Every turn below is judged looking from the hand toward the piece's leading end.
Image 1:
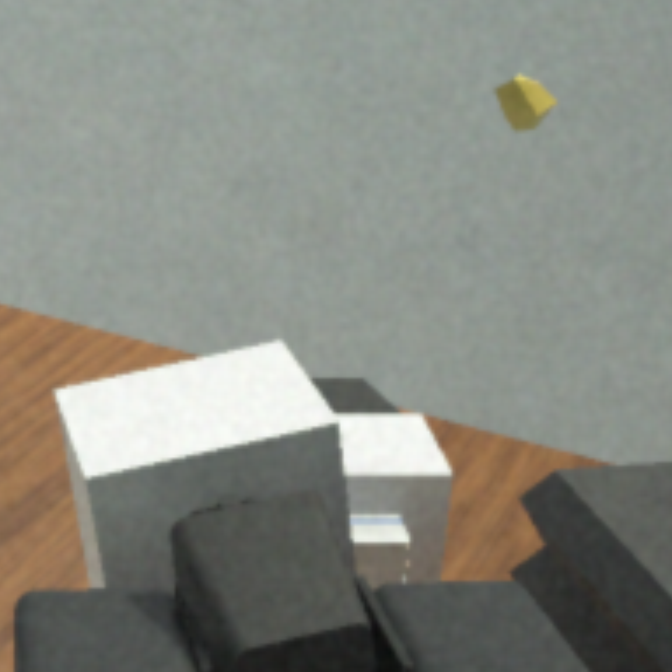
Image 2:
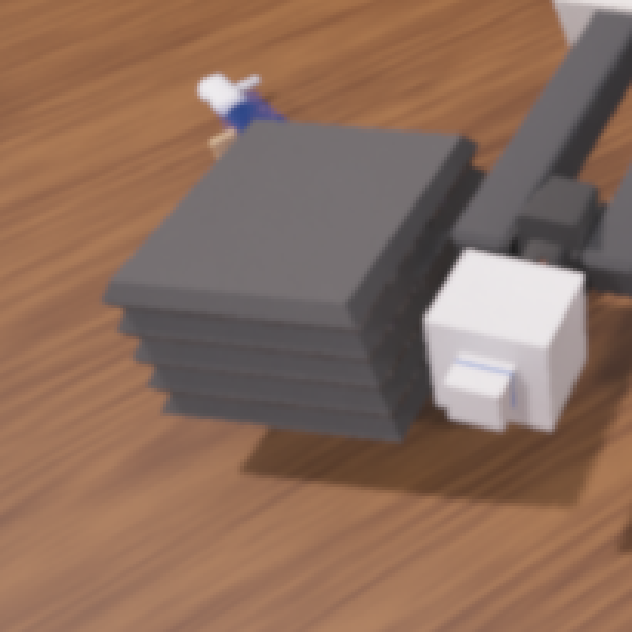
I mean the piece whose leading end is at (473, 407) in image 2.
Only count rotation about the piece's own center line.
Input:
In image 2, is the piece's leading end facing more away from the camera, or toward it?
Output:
toward
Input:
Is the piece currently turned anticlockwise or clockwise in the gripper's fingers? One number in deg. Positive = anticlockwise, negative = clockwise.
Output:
10
